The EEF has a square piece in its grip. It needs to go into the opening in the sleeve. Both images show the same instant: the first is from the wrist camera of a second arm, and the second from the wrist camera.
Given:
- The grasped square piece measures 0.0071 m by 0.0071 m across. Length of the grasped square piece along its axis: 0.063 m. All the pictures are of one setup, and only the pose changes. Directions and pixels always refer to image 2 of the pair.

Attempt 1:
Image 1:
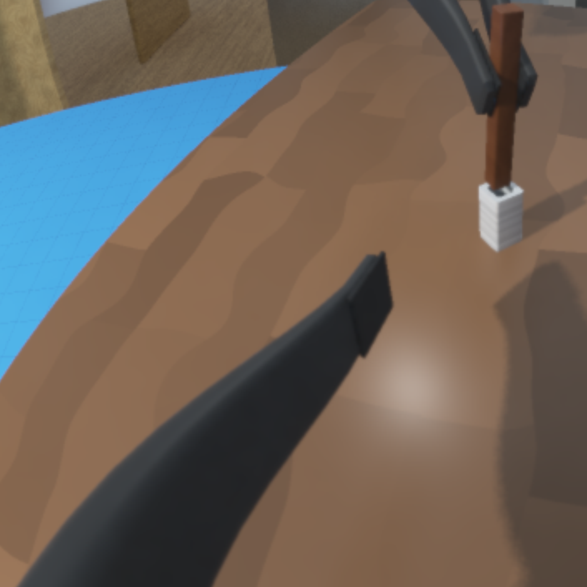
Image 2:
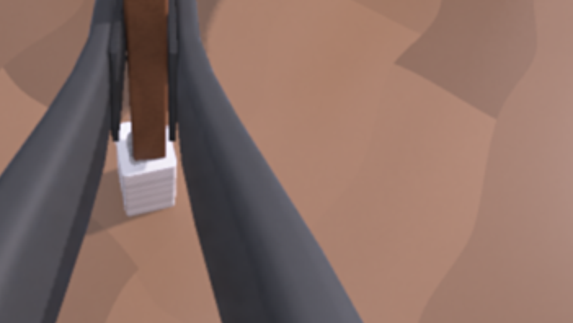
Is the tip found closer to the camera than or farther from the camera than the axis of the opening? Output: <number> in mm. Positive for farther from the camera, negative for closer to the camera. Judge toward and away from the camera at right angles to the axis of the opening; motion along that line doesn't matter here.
-1.0
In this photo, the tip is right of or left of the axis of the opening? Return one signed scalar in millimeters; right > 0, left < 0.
0.8

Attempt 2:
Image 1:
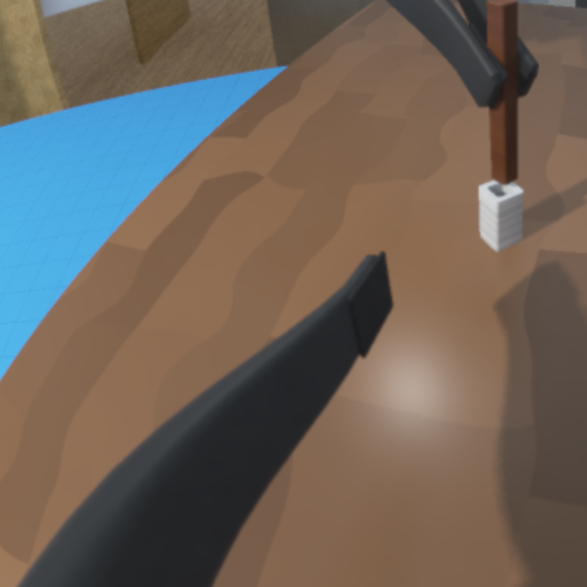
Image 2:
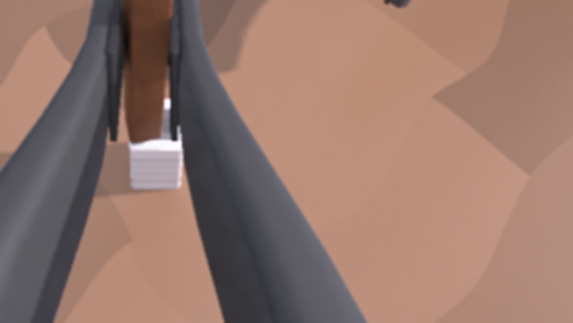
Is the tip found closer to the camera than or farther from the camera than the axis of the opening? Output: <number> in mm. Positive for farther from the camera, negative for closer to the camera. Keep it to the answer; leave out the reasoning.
-1.6
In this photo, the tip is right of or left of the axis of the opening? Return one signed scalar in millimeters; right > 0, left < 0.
-2.8

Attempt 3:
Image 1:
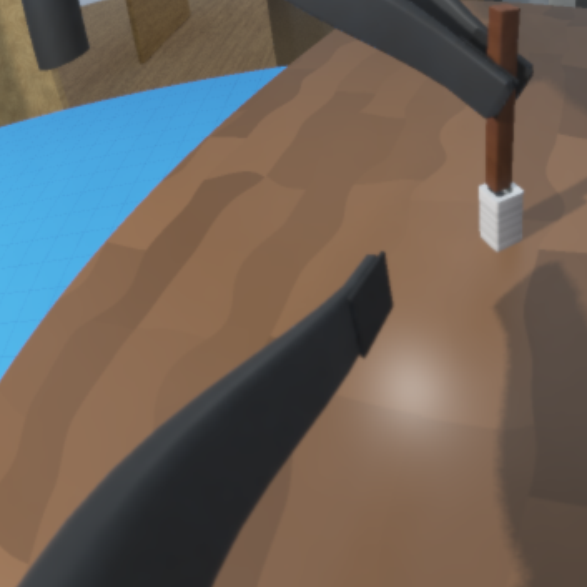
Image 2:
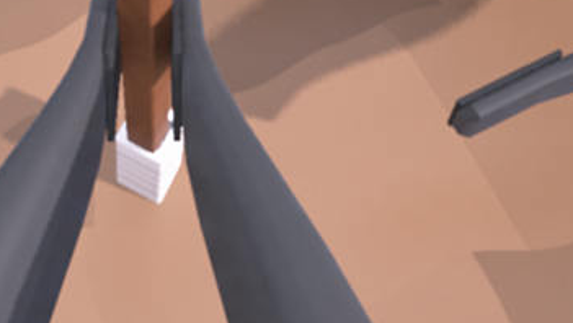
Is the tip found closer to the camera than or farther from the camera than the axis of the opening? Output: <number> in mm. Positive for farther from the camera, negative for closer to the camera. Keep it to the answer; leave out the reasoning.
-1.4
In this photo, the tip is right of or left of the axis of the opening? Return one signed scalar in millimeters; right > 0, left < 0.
-0.7

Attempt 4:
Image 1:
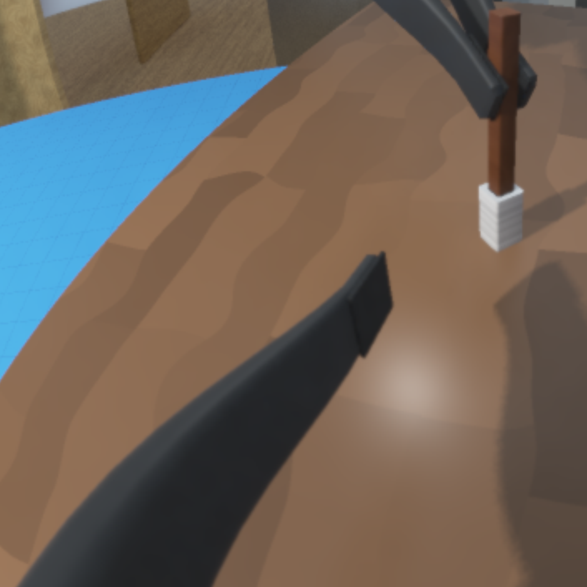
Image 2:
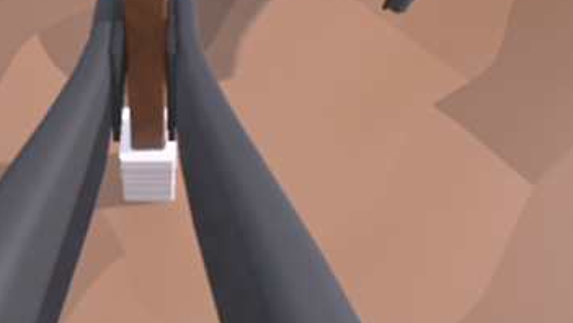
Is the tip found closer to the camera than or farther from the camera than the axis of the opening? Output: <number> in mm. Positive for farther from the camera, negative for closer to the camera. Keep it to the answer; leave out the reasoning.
0.0
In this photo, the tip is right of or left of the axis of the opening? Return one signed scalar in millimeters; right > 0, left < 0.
0.0

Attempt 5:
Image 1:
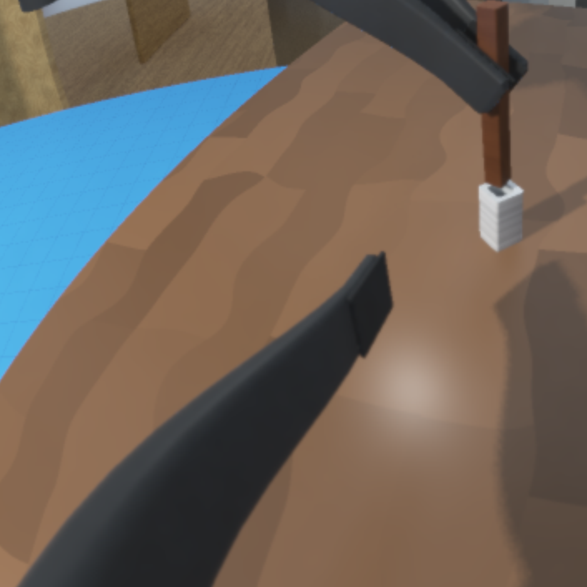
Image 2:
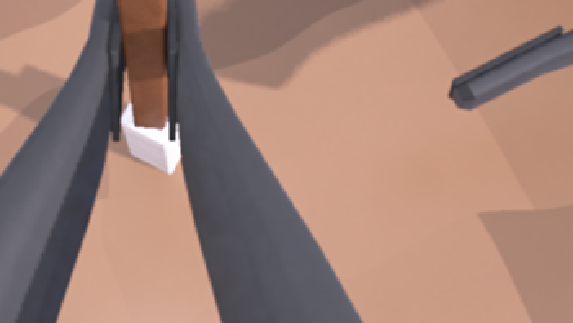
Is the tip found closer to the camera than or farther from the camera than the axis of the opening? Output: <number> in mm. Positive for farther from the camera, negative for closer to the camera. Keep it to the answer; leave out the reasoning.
-1.4
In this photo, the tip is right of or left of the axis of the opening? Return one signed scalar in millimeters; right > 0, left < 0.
-1.0
